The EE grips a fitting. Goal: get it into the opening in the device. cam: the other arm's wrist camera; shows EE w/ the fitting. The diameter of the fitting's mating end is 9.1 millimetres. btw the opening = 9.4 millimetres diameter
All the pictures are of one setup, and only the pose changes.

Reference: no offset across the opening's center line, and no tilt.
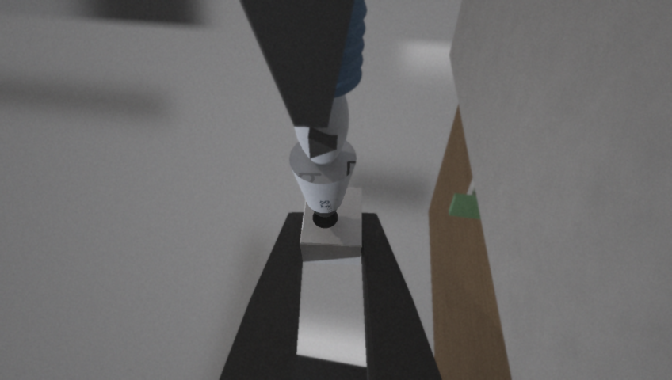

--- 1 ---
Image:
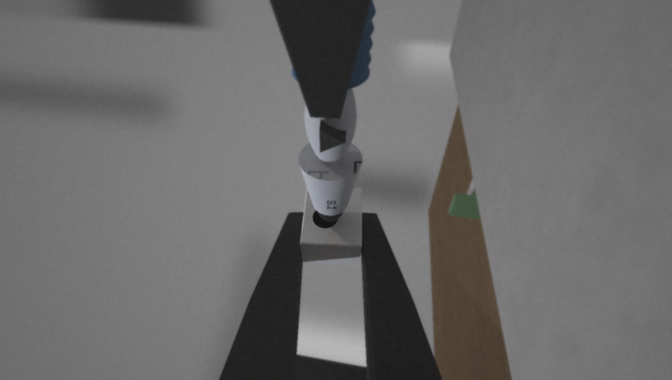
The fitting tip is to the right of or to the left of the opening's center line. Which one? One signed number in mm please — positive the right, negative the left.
1.9
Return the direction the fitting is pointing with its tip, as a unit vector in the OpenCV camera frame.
[-0.01, 0.68, 0.73]

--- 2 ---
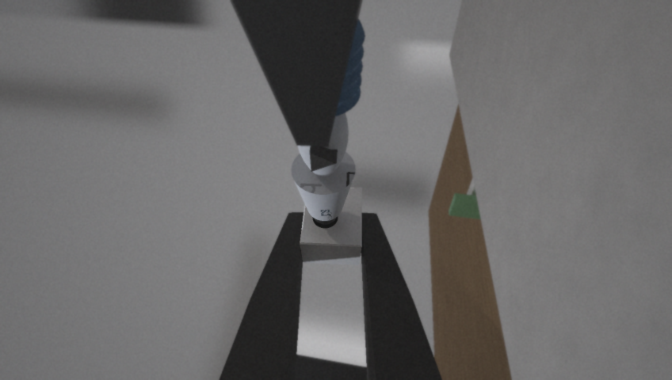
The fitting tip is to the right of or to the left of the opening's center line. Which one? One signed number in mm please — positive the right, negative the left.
0.0
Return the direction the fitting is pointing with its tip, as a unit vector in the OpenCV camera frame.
[0.00, 0.59, 0.80]

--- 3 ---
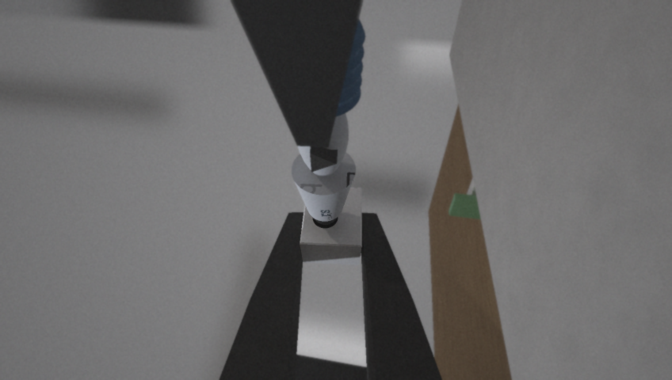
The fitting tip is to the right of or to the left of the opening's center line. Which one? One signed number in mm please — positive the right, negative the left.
0.1
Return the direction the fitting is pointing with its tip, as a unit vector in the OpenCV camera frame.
[0.00, 0.60, 0.80]

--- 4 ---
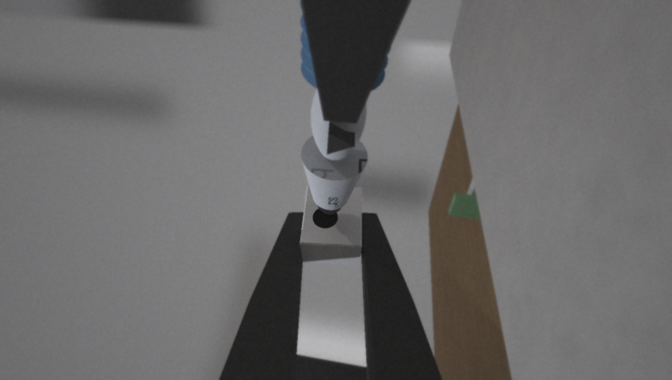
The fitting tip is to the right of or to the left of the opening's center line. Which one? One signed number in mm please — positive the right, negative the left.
1.6
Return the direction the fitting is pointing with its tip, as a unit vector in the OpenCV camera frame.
[-0.07, 0.60, 0.80]

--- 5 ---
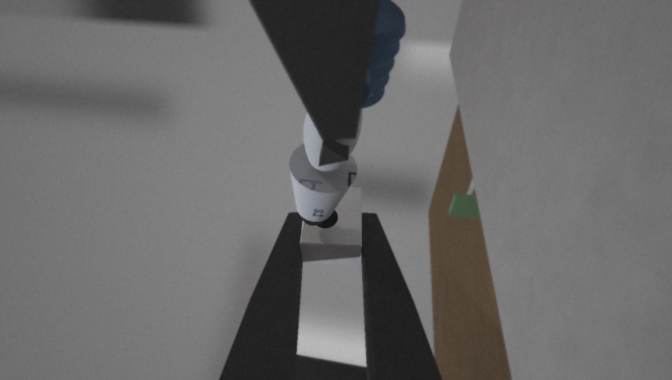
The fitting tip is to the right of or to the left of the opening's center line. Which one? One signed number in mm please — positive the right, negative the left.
-4.7
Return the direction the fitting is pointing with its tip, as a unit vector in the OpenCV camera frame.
[-0.17, 0.60, 0.78]

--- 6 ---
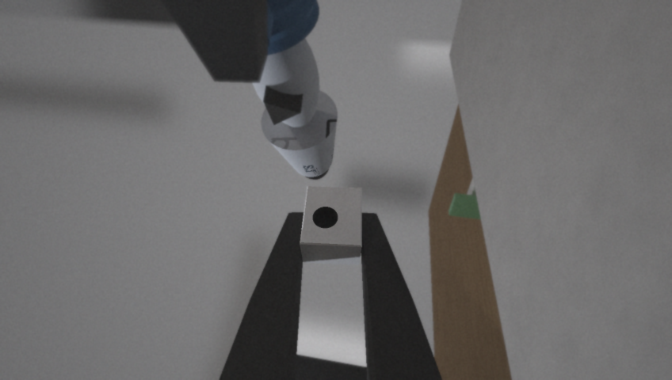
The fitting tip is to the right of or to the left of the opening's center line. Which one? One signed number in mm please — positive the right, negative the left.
-2.2
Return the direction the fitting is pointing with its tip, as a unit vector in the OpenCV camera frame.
[0.11, 0.44, 0.89]

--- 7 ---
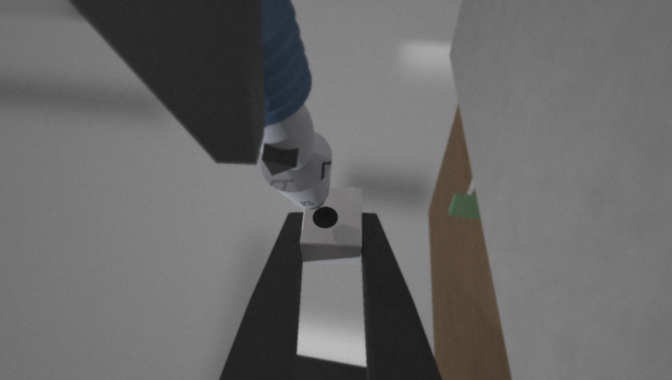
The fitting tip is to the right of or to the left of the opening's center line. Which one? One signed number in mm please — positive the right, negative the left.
-3.6
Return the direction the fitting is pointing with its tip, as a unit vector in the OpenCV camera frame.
[0.11, 0.42, 0.90]
